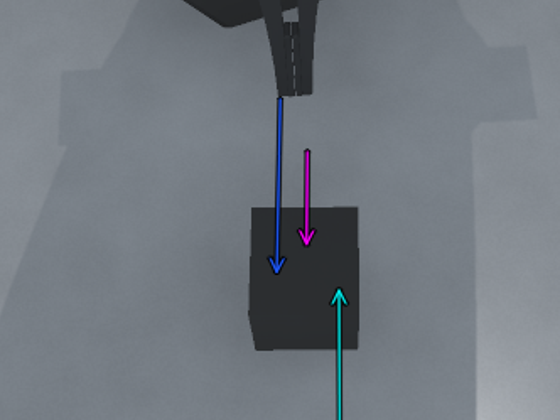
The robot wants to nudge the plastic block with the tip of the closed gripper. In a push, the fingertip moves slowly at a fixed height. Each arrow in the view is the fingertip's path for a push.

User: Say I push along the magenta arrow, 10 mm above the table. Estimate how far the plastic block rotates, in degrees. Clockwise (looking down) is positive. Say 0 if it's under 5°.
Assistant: 0
